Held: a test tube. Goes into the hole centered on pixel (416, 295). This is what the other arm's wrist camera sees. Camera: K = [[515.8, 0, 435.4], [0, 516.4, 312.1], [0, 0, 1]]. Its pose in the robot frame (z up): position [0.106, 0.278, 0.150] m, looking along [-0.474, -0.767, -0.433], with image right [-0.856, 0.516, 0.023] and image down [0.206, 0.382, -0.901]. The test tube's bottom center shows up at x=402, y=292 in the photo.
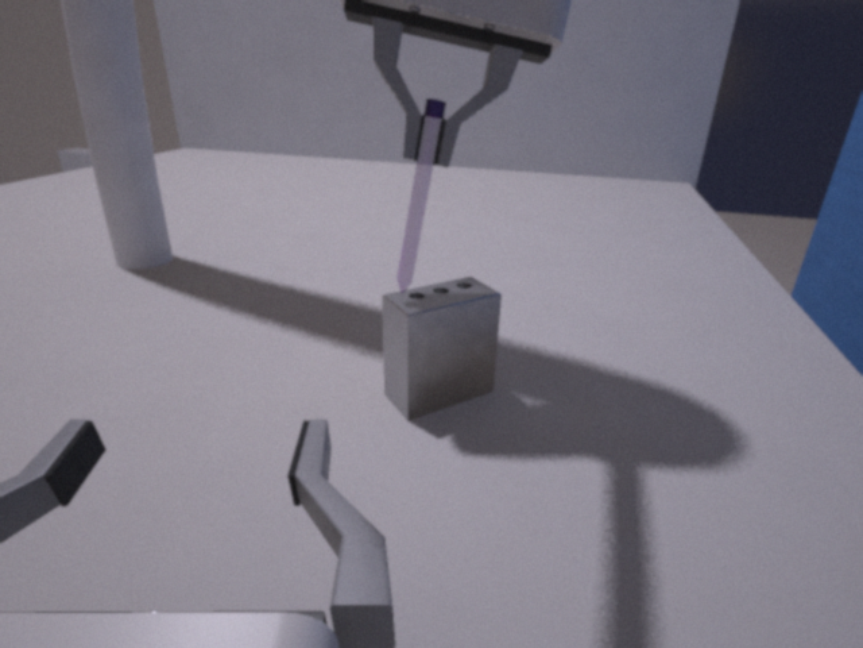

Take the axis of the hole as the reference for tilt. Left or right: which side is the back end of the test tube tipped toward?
Right
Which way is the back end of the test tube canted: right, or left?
It's canted right.
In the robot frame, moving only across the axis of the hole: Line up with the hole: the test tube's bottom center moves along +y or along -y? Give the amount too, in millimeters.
-y, 4.7 mm
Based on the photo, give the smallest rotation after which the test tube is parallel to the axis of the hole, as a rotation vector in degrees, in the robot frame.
[-5, 14, 0]
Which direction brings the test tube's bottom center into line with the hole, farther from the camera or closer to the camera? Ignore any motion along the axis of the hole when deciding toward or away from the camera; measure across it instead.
farther
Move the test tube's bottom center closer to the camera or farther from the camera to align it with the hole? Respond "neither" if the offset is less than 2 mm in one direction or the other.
farther
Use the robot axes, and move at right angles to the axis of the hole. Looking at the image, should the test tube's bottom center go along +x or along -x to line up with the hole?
-x
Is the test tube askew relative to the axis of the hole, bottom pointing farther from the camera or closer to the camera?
closer
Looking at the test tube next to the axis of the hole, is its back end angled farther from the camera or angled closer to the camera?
farther
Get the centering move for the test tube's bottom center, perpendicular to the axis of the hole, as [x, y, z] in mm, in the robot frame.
[-11.6, -4.7, 0.0]
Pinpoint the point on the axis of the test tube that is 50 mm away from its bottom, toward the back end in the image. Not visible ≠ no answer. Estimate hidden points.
x=419, y=198
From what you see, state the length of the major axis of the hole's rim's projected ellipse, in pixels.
17 px
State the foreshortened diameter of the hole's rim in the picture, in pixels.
7 px
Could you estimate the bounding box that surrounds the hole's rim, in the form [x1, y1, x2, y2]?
[408, 292, 425, 299]
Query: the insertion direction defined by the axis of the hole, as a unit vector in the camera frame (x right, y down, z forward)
[-0.02, 0.90, 0.43]
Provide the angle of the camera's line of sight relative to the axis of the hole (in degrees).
66 deg
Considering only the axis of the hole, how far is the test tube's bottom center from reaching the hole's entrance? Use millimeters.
6.1 mm
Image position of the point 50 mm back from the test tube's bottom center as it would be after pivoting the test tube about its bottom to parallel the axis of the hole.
x=401, y=199
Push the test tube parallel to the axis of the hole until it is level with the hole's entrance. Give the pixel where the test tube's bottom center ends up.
x=402, y=303
